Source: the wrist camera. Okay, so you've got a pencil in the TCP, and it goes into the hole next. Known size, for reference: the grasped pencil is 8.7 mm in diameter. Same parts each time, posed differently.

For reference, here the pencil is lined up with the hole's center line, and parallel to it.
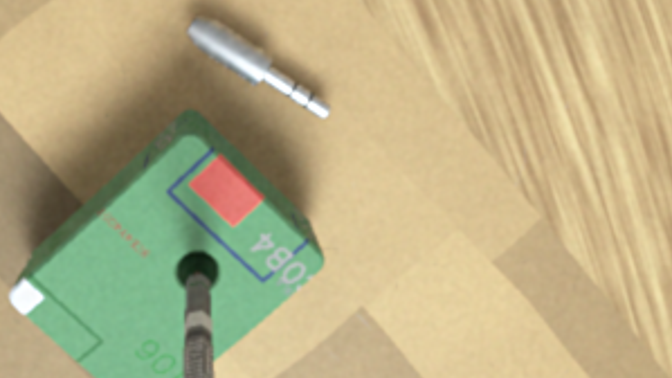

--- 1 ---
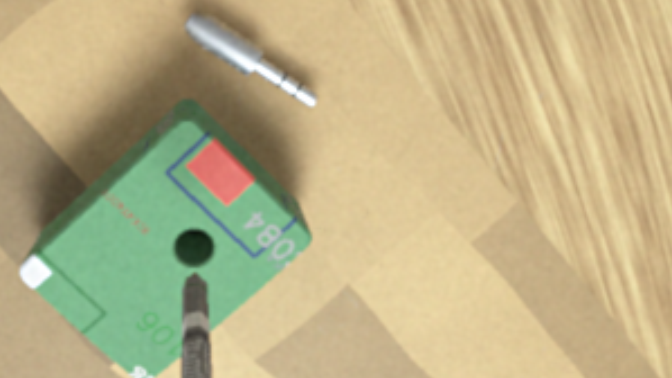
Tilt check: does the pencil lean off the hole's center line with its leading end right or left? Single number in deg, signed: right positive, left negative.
0
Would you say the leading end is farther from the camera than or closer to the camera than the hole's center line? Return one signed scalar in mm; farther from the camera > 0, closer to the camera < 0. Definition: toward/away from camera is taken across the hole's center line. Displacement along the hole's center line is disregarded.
0.0
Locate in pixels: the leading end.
x=194, y=272
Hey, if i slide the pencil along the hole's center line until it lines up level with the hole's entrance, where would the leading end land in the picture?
x=194, y=247

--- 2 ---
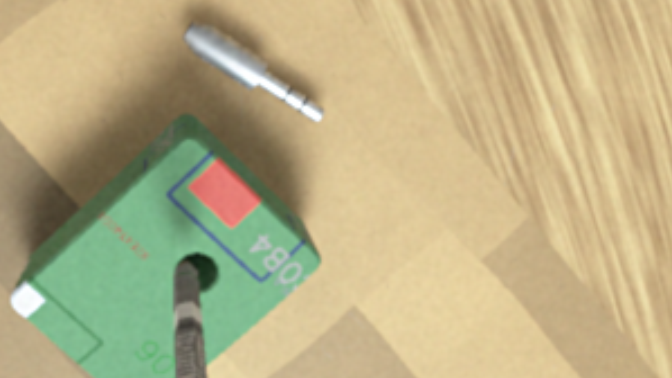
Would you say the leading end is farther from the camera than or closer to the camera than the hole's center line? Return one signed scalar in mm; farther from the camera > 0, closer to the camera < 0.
-7.4
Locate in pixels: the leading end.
x=184, y=260
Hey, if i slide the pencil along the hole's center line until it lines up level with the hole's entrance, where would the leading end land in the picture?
x=184, y=254

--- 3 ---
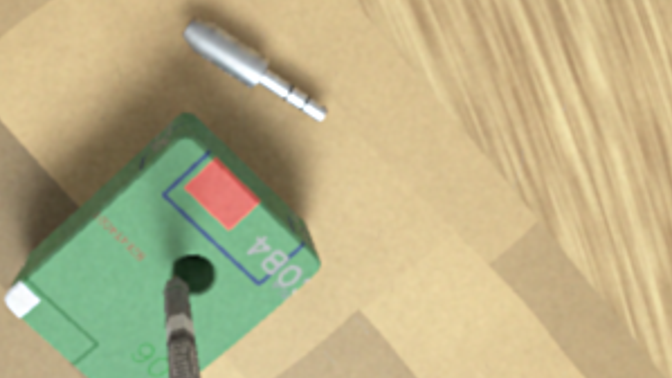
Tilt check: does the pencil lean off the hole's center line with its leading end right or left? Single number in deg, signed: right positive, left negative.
-4
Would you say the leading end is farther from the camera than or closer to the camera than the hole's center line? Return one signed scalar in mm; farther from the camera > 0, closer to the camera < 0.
+0.8
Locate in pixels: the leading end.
x=174, y=276
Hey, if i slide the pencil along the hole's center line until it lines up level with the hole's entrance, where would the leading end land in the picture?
x=174, y=275
